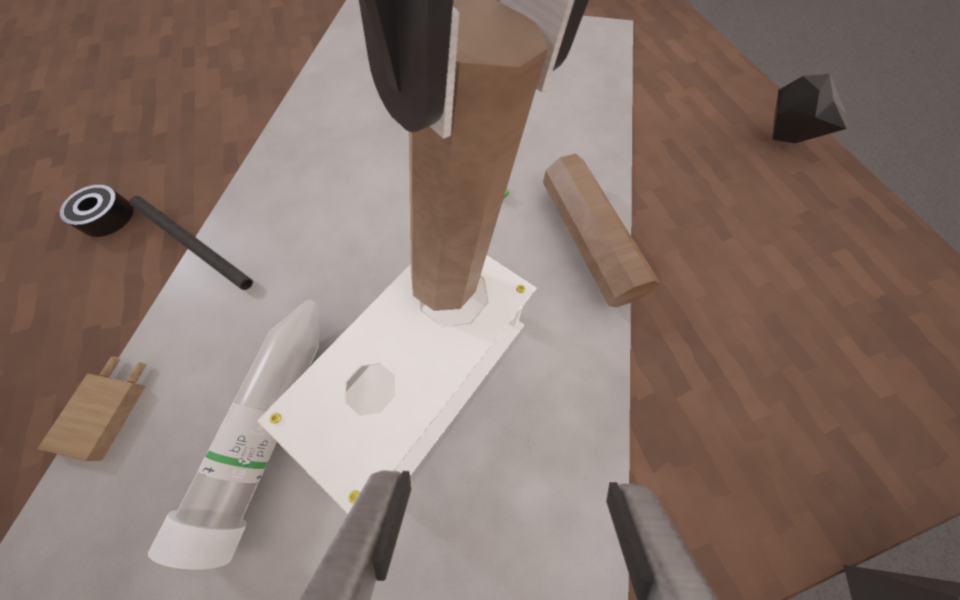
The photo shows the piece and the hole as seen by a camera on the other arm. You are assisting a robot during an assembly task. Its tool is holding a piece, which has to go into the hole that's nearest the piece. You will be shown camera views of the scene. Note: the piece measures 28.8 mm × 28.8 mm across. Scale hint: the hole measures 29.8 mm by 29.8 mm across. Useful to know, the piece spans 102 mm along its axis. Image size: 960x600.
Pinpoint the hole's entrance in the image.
[453, 294]
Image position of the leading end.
[443, 282]
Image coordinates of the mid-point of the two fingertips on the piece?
[472, 92]
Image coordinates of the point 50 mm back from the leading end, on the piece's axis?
[454, 204]
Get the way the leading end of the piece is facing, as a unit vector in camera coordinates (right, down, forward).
[-0.16, 0.49, 0.86]
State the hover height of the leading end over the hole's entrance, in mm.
5.3 mm
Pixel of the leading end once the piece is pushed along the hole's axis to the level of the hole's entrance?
[444, 287]
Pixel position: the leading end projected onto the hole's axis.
[452, 289]
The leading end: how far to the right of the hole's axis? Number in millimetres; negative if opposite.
-3.6
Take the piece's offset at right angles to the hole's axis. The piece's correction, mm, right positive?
3.6 mm
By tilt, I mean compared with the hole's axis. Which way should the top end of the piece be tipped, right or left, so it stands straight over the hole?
It should be tipped left.
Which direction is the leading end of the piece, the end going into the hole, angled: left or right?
left
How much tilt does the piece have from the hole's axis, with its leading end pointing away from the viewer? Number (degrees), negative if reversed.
-3.1
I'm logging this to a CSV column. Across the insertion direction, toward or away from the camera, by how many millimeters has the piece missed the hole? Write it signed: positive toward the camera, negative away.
-4.1
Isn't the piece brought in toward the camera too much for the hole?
No
